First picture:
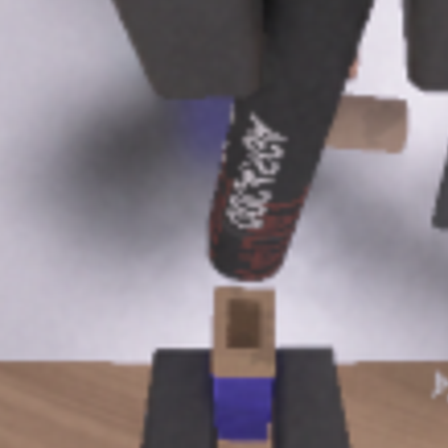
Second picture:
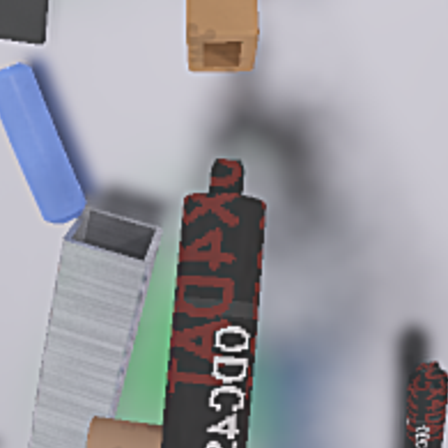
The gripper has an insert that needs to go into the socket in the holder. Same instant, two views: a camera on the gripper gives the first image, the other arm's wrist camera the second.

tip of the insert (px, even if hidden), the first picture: [241, 254]
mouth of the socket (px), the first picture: [244, 323]
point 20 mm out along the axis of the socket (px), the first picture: [245, 256]
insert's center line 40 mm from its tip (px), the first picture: [293, 69]
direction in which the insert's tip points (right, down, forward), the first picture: [-0.16, 0.45, 0.88]
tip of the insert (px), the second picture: [227, 165]
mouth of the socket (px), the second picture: [221, 55]
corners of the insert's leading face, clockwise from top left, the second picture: [215, 158], [241, 160], [239, 172], [215, 170]
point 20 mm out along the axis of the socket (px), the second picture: [227, 227]
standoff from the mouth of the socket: 12 mm
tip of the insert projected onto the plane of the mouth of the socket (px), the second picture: [224, 68]
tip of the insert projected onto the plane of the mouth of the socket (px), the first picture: [241, 295]

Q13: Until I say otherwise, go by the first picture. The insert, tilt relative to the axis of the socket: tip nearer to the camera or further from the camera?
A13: further

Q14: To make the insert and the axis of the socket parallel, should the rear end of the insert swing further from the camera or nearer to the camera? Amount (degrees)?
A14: further, 1.8°

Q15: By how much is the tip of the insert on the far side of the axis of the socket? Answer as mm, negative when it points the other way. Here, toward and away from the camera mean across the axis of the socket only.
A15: 4

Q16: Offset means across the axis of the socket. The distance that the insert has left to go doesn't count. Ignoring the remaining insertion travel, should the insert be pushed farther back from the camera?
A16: No.

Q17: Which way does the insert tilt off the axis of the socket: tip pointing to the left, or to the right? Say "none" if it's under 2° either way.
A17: left
